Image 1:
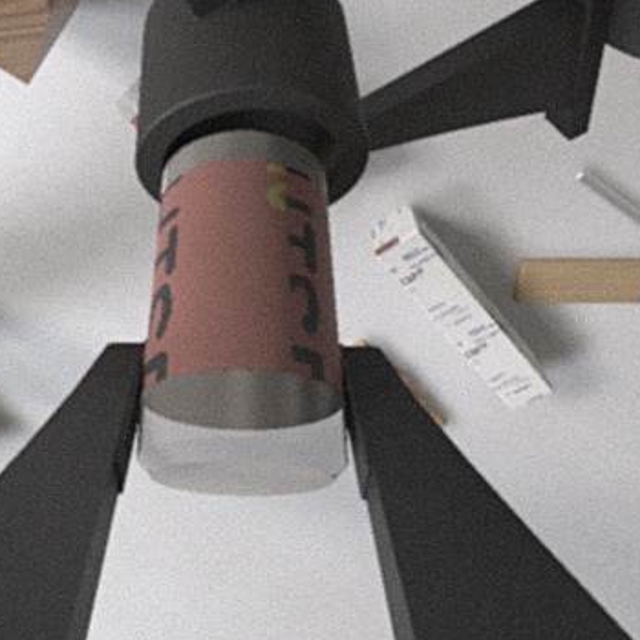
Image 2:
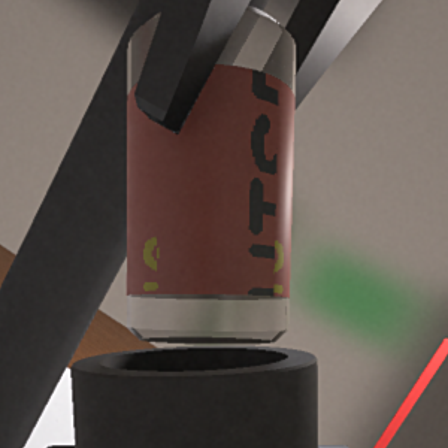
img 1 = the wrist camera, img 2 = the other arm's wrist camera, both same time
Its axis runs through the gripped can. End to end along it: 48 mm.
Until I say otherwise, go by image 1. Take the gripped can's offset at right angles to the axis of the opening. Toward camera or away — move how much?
2.0 mm away from the camera.
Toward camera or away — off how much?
2.0 mm toward the camera.
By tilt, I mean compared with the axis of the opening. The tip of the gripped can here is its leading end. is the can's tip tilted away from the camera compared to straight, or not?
yes
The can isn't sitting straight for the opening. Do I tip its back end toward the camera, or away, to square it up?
Away
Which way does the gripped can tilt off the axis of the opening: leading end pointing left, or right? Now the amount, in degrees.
Right, 3°
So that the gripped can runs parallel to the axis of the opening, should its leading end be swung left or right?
Left
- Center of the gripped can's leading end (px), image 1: (244, 176)
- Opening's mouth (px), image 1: (251, 170)
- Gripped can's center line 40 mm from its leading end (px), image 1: (242, 419)
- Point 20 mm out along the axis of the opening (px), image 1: (257, 274)
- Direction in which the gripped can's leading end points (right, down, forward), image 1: [0.03, -0.84, 0.54]
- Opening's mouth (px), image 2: (193, 357)
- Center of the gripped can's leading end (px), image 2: (207, 340)
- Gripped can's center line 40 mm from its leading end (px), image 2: (210, 93)
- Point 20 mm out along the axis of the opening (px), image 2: (189, 235)
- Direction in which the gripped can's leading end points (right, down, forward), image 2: [-0.01, 1.00, 0.07]
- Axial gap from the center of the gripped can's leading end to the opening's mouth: 2.8 mm
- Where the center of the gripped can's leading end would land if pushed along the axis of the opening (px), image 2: (207, 356)
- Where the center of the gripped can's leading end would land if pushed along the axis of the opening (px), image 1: (243, 163)
